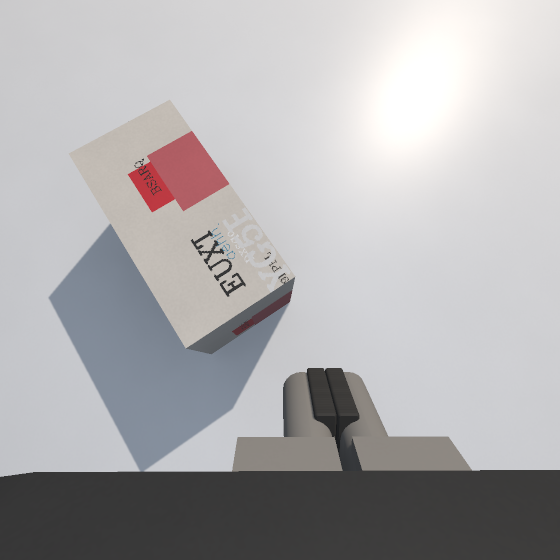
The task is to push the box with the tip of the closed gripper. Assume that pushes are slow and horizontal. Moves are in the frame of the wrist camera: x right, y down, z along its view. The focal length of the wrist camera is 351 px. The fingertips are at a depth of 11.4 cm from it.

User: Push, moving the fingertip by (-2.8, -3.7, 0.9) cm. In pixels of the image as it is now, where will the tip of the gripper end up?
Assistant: (239, 282)

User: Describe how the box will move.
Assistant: It slides along with almost no turn.

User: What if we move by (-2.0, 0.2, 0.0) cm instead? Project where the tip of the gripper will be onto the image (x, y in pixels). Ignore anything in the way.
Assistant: (260, 401)
